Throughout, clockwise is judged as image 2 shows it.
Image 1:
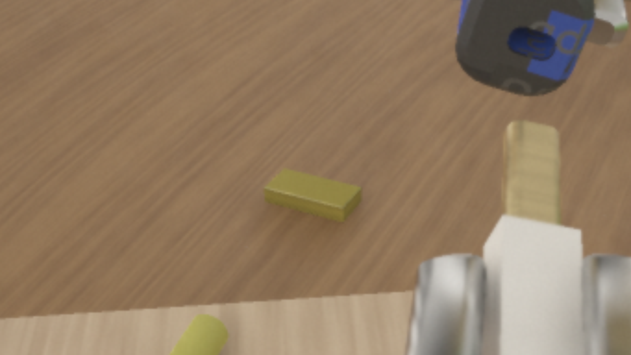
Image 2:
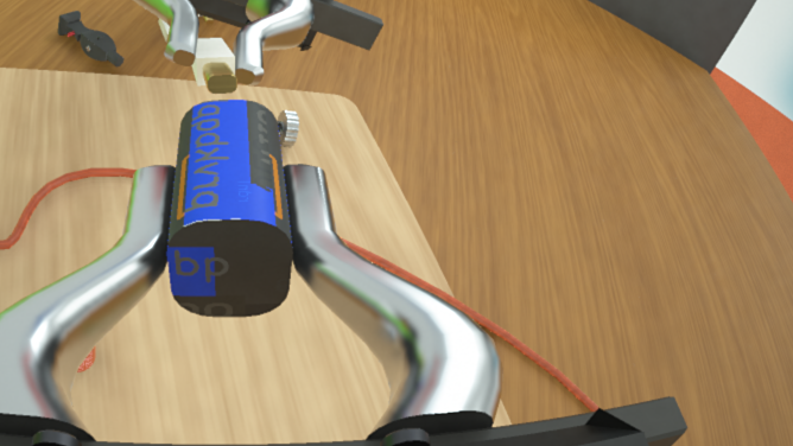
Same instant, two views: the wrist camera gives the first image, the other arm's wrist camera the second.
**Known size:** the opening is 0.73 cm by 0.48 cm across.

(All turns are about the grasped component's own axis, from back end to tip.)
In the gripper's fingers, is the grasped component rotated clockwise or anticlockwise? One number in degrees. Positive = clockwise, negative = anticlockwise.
-20.0
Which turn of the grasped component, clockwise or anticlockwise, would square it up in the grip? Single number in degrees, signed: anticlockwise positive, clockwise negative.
-20.0
